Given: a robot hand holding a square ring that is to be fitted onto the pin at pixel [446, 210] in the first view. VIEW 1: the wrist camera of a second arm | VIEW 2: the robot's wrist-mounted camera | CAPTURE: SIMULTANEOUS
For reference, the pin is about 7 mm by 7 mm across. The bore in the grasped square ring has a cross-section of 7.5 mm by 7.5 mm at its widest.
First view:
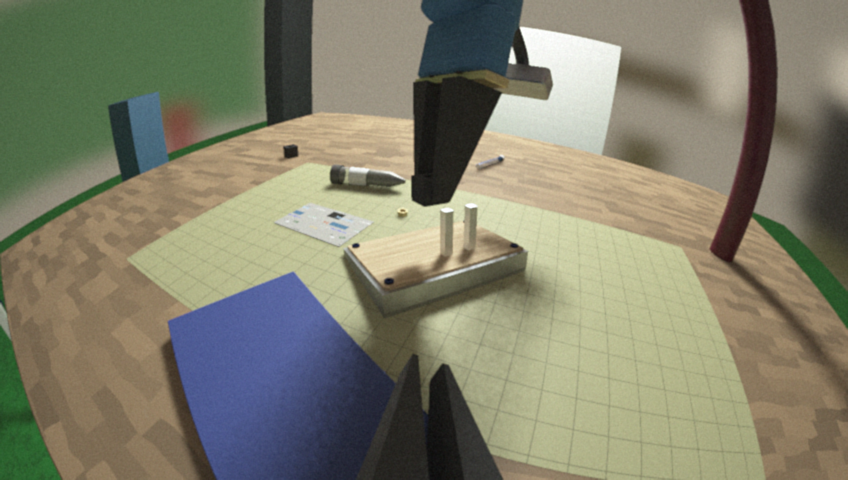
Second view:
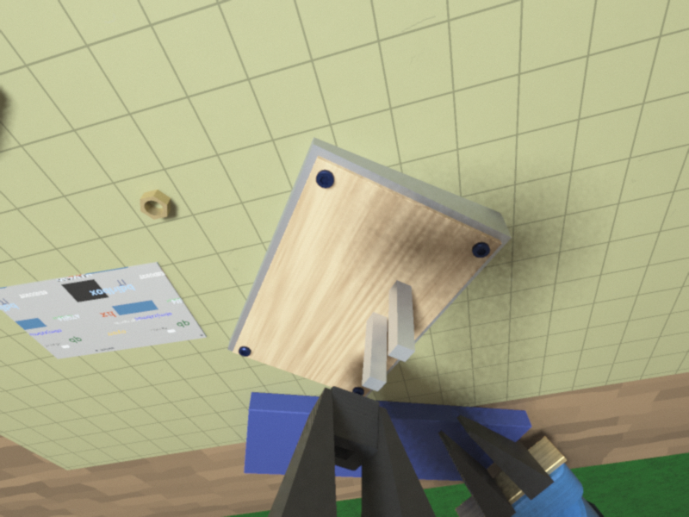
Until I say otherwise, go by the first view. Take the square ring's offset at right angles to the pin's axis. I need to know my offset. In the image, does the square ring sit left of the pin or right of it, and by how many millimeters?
Left of it, 12.3 mm

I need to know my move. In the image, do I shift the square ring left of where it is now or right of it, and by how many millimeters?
Right of it, 12.3 mm

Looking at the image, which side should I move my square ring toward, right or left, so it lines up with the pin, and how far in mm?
Right, 12.3 mm
